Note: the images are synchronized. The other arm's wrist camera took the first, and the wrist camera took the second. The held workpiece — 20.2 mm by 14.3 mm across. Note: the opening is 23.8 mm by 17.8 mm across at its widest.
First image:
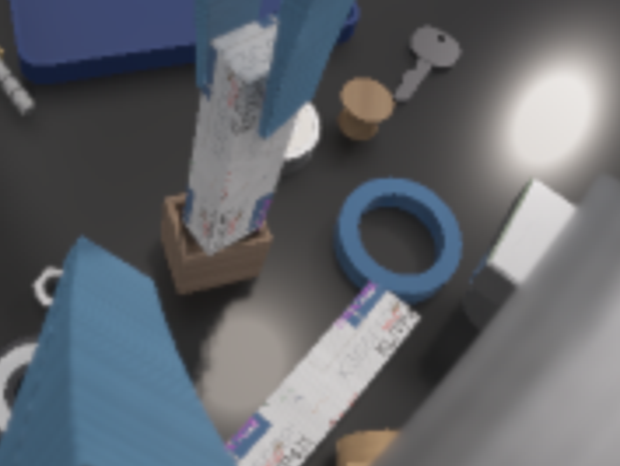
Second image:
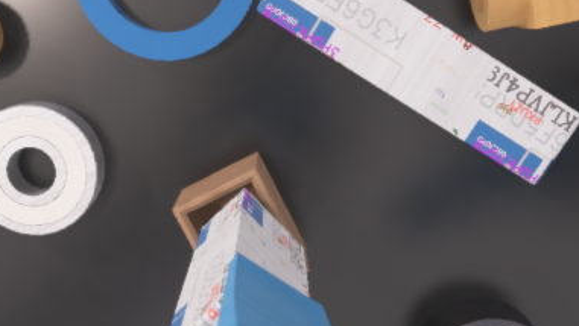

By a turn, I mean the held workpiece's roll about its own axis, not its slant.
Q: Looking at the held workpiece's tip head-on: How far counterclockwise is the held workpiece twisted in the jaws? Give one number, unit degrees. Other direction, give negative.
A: 12.2
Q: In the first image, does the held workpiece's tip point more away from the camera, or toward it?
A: Away
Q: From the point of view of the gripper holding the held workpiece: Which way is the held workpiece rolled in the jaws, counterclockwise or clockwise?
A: Clockwise
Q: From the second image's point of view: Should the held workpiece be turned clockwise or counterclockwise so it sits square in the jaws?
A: Counterclockwise
